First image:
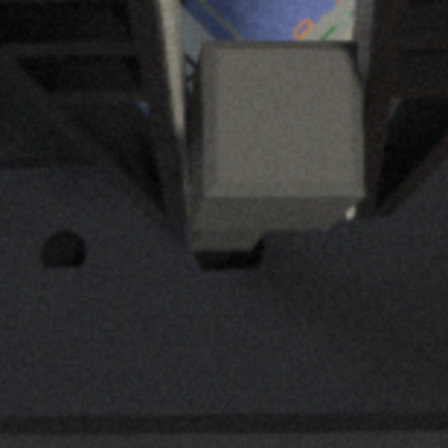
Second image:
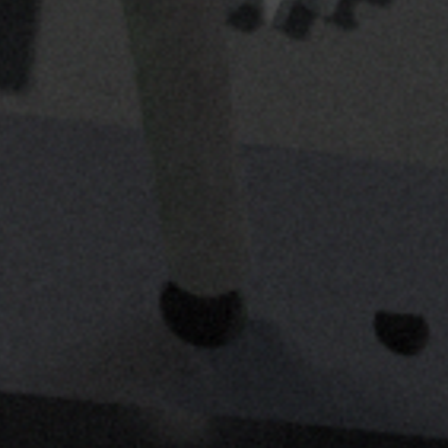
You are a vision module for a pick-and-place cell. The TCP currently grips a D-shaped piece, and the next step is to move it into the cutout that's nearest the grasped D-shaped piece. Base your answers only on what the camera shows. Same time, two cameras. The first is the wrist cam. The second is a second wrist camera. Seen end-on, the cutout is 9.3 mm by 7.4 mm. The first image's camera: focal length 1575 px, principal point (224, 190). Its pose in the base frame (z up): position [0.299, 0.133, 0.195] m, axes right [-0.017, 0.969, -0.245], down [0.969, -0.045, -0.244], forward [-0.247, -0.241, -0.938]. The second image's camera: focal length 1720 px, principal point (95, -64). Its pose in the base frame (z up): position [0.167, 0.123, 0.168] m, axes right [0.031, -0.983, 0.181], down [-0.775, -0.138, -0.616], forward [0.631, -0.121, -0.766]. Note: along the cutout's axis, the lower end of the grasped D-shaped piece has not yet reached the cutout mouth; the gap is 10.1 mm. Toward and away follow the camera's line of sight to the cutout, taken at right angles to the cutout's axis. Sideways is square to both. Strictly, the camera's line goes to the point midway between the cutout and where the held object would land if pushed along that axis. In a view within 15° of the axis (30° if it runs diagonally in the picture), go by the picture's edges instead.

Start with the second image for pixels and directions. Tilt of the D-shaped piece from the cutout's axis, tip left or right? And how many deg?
19 degrees right

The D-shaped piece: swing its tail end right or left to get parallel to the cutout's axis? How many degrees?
19 degrees right

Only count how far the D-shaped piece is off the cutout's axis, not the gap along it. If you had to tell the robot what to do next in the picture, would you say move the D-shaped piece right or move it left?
I'd say move it right.
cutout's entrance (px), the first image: (227, 247)
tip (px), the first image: (220, 230)
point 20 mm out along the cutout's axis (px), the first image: (186, 212)
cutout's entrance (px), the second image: (203, 305)
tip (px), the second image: (209, 259)
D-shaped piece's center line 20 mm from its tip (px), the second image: (192, 139)
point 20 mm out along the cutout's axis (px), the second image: (248, 214)
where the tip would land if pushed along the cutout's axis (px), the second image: (188, 303)
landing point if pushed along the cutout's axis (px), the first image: (239, 247)

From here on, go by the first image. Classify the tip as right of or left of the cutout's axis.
right

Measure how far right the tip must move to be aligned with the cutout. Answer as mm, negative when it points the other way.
-1.6
